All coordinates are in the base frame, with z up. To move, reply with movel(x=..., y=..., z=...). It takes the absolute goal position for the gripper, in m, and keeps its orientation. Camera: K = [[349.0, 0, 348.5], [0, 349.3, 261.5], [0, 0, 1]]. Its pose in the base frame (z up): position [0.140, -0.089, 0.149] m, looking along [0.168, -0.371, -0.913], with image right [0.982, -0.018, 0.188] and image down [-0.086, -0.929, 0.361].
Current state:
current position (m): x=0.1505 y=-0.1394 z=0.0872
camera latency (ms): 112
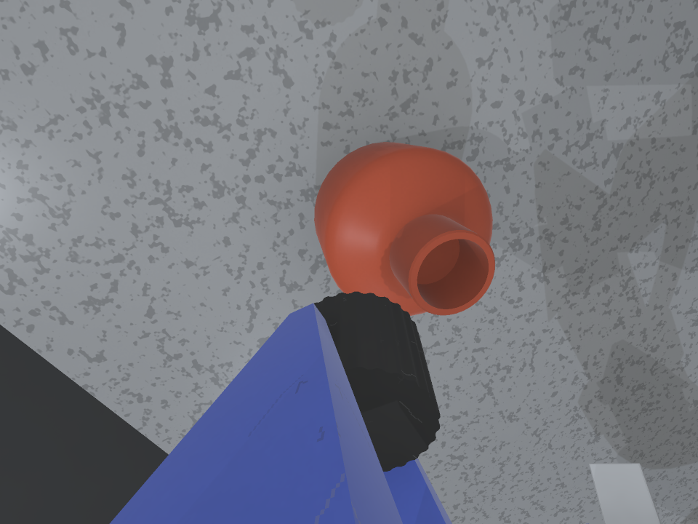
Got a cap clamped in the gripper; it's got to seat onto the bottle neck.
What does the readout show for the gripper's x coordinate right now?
0.1505
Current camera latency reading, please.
112 ms
